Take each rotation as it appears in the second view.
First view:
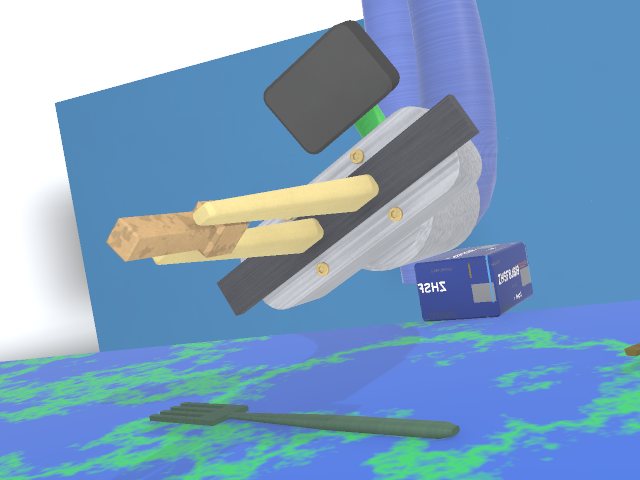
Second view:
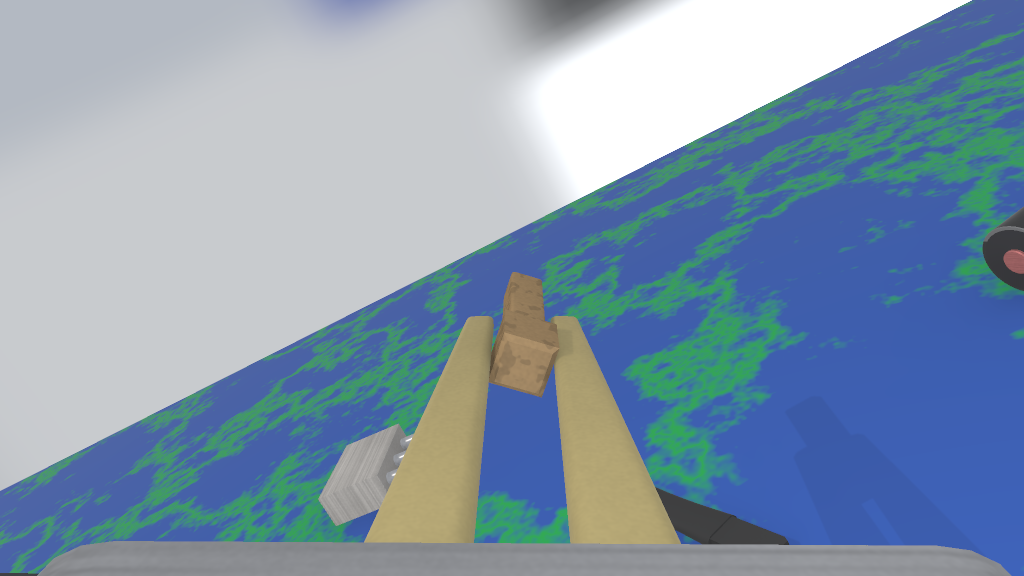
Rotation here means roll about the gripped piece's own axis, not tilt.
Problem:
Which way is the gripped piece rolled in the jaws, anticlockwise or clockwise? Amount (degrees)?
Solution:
Clockwise, 17 degrees
